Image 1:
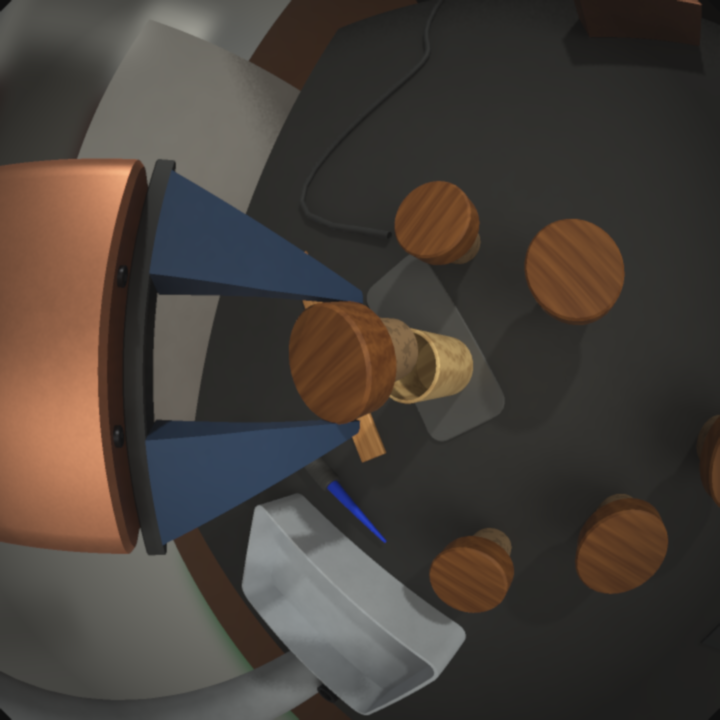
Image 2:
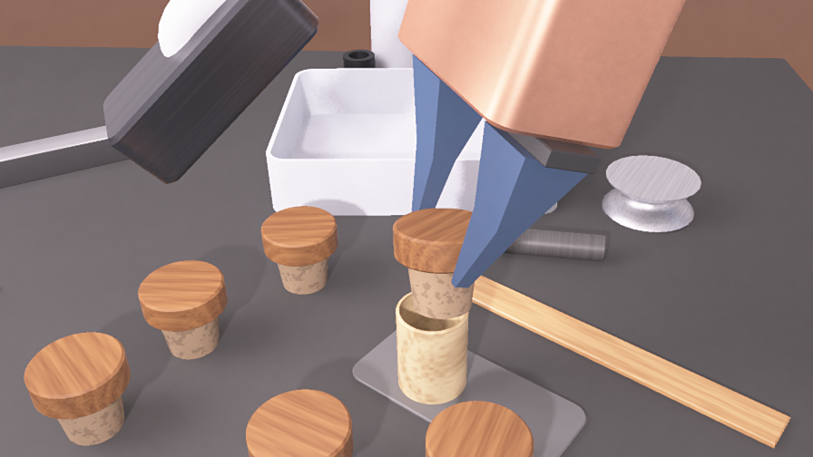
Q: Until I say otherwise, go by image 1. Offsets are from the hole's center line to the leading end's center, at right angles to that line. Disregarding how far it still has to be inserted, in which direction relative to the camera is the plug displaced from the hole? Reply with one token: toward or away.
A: away

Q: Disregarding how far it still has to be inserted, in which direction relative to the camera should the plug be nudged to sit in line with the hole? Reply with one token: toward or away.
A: toward

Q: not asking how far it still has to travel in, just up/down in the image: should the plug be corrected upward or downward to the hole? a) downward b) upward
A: a

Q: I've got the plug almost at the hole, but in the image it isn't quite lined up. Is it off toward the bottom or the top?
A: top

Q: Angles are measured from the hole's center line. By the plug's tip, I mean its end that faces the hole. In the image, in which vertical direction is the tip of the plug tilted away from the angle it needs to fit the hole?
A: Up

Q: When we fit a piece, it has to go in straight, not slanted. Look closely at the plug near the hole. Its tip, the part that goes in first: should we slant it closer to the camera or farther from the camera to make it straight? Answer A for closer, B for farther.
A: B
